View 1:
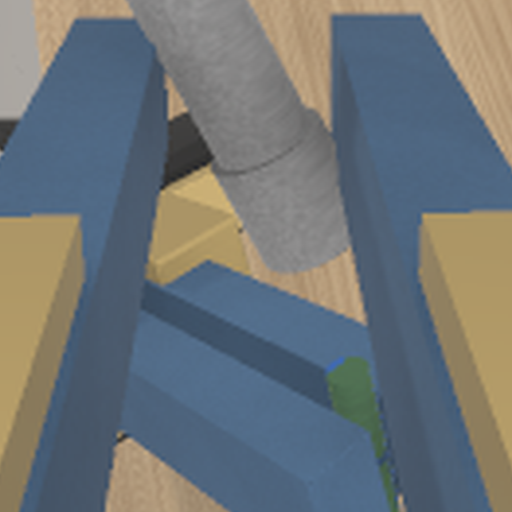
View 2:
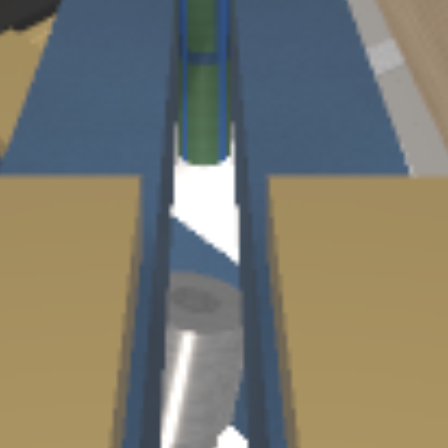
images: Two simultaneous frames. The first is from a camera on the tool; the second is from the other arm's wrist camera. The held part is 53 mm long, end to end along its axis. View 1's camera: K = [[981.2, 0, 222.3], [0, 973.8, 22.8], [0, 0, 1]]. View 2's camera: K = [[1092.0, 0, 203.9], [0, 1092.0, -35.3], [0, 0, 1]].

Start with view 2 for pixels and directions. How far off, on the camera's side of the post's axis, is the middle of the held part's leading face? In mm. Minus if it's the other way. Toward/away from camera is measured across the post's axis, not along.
-1.8
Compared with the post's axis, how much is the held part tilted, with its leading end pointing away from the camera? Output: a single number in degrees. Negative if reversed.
10.1
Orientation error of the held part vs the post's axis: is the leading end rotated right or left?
Right
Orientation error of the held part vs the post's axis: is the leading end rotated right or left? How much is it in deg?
Right, 10.8°
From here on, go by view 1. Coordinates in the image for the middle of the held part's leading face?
[317, 236]
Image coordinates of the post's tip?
[347, 370]
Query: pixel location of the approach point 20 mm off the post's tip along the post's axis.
[324, 267]
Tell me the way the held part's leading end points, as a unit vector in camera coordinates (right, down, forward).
[0.46, 0.86, 0.23]
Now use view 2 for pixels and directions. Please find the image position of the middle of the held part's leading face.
[195, 300]
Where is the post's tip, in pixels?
[204, 152]
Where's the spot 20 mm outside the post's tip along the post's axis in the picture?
[204, 269]
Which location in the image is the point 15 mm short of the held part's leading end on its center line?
[177, 387]
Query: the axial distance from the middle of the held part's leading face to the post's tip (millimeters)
27.1 mm
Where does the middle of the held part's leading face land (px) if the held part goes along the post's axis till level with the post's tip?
[194, 146]
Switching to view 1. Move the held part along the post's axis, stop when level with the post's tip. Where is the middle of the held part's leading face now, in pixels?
[349, 378]
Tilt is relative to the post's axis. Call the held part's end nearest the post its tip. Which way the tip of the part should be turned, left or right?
It should be turned to the left.
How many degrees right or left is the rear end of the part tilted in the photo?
14.7° left.
